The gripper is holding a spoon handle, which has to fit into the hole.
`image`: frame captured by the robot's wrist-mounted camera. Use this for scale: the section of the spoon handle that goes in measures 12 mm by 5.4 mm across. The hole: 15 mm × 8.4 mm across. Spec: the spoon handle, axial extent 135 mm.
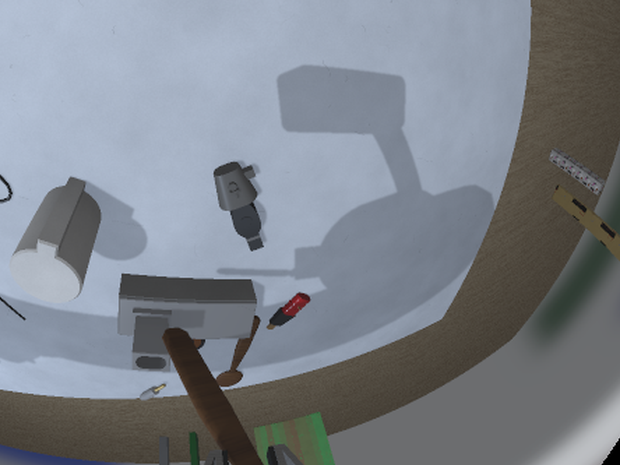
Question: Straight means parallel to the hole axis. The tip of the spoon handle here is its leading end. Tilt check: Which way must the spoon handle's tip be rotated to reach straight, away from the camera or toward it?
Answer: The tip must be rotated 7.6° away from the camera.
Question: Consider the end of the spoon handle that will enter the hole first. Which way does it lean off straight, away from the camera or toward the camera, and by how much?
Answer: Toward the camera, 7.6°
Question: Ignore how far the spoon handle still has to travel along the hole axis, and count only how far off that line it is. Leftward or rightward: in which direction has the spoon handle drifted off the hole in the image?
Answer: Rightward
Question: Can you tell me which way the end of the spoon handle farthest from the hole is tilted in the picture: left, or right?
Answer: Right
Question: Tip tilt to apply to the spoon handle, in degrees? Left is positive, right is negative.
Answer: -14.5°
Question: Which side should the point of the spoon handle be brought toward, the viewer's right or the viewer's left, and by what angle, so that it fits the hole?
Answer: The viewer's right, 14.5°
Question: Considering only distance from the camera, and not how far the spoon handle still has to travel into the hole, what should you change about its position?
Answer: Move it farther from the camera
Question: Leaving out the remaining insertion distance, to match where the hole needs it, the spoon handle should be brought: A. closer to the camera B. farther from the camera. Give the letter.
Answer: B
